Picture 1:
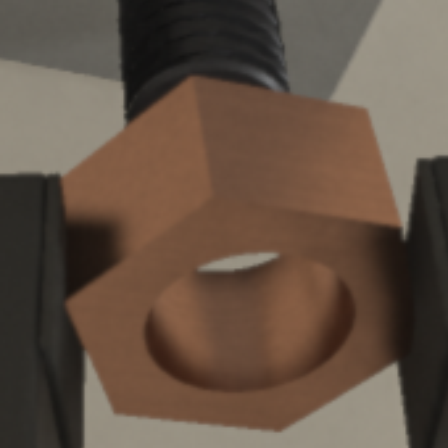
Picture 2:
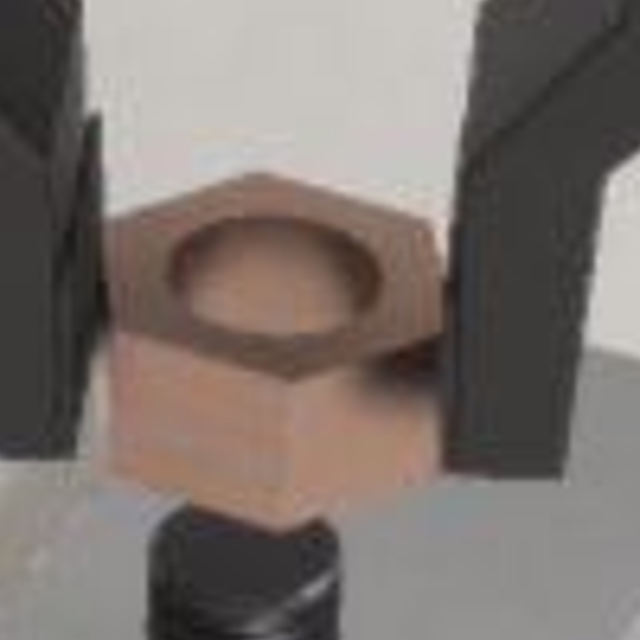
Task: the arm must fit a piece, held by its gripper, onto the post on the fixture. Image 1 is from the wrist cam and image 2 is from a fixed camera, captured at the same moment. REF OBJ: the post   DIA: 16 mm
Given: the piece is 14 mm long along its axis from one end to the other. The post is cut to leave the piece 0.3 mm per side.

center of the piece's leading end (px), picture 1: x=228, y=203
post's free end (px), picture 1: x=210, y=129
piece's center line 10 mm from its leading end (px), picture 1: x=244, y=292
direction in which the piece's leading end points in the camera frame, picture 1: [-0.07, -0.71, 0.70]
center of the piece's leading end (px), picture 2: x=261, y=421
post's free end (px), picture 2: x=245, y=545
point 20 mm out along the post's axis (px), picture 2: x=252, y=338
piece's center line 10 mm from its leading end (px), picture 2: x=271, y=313
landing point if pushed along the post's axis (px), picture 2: x=257, y=532
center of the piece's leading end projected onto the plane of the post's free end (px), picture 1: x=218, y=114
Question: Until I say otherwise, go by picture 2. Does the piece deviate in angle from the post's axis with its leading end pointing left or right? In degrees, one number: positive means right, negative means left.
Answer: -3
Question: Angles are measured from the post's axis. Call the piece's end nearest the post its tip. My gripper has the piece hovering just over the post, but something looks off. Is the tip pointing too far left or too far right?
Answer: Too far left.
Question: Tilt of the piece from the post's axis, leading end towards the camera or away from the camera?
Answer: towards
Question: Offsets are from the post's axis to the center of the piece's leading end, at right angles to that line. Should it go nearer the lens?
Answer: Yes
